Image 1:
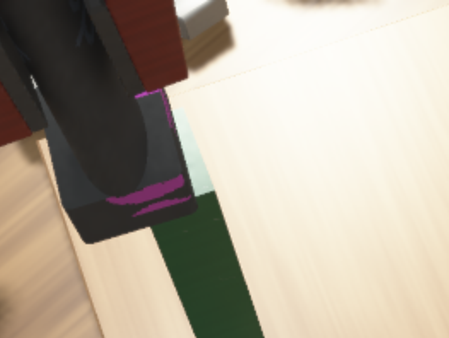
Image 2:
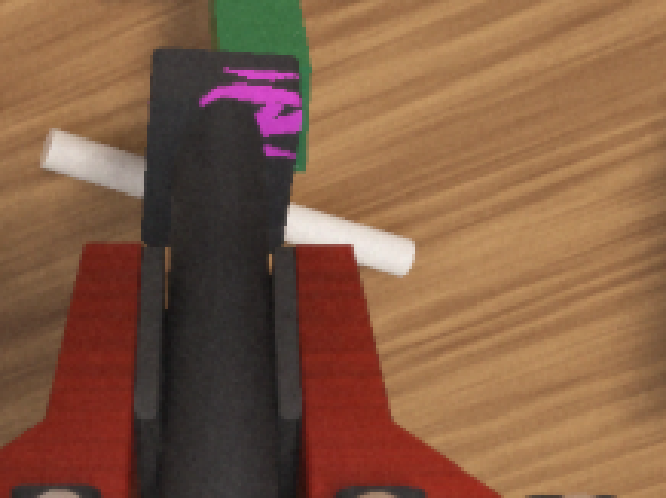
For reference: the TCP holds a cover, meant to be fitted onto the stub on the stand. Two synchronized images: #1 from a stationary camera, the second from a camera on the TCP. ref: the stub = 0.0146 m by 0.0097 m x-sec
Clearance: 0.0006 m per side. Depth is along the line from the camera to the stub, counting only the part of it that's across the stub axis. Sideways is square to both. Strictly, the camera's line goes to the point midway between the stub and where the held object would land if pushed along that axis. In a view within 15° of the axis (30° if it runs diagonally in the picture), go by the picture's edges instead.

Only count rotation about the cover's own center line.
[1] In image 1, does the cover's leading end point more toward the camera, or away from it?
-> Away
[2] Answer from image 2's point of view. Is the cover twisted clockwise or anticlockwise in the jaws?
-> Clockwise
